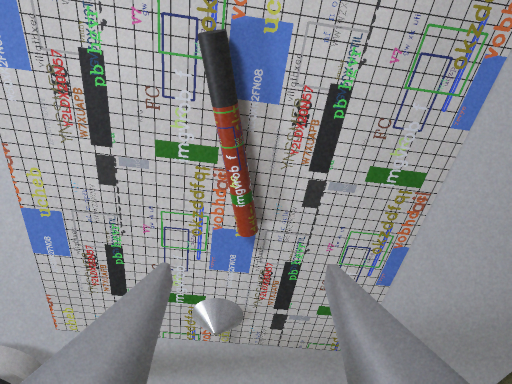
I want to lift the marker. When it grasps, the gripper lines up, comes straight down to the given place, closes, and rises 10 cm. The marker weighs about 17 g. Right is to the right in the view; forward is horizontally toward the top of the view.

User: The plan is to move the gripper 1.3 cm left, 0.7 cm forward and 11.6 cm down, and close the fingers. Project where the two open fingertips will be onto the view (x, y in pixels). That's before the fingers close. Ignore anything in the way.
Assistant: (186, 134) and (273, 135)

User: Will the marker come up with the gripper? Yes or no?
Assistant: Yes
